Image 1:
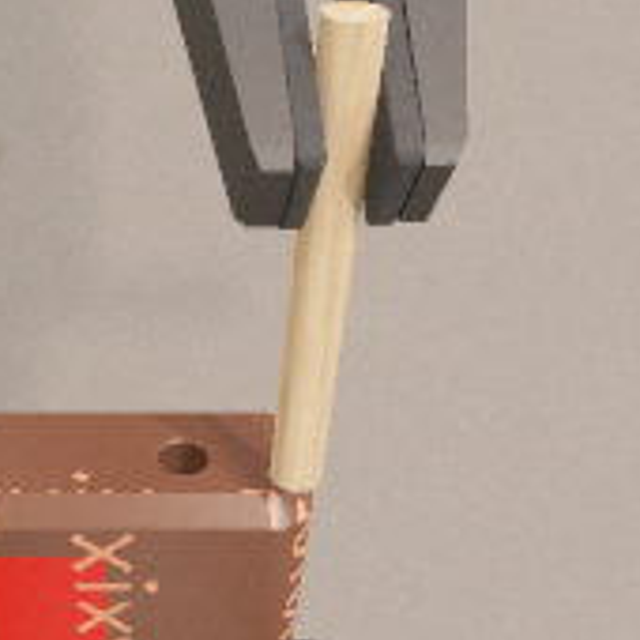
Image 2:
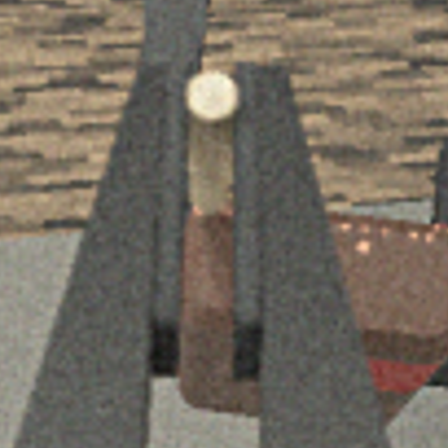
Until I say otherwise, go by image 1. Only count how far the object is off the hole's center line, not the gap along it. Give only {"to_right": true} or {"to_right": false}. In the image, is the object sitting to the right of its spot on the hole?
{"to_right": true}
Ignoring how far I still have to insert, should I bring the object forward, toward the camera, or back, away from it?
I should bring it back.
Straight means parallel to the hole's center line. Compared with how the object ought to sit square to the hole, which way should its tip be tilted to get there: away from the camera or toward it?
Away from the camera
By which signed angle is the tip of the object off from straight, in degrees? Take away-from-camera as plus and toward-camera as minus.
-4°
